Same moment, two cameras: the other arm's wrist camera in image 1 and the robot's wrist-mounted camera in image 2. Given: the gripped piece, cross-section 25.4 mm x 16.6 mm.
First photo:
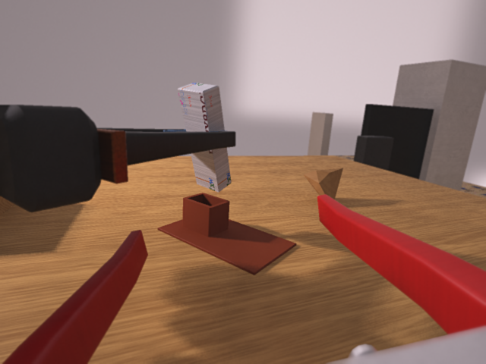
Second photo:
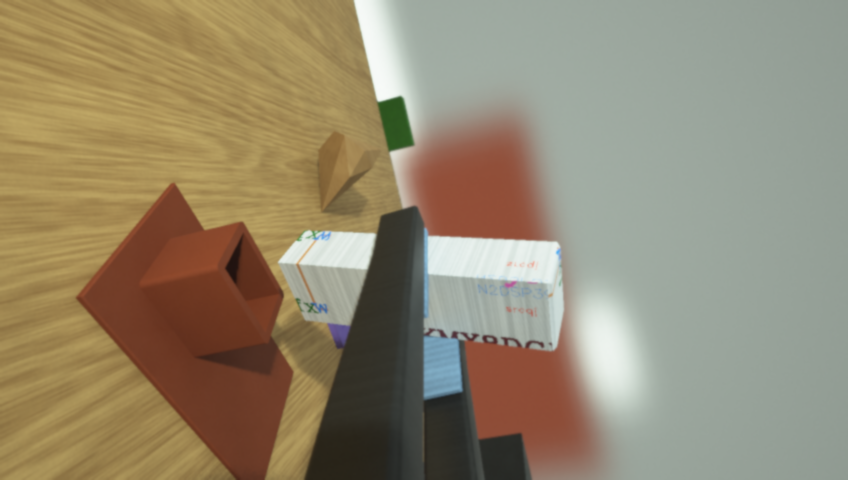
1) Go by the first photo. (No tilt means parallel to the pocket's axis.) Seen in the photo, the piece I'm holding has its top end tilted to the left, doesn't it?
Yes
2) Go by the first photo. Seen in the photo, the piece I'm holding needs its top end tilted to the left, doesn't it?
No
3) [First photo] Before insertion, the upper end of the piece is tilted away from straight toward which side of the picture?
Left
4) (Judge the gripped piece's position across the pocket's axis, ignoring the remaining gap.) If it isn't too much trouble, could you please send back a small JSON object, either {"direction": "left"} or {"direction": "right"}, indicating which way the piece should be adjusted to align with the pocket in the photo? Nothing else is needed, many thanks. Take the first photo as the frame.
{"direction": "left"}
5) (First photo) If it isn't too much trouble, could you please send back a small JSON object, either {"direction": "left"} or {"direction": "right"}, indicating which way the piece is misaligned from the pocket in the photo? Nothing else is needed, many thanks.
{"direction": "right"}
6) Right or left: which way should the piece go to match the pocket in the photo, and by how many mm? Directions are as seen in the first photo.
Left, 6 mm
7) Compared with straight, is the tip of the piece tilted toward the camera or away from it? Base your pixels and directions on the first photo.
The tip is tilted 17° away from the camera.
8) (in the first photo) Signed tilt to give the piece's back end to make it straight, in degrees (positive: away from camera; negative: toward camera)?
+17°
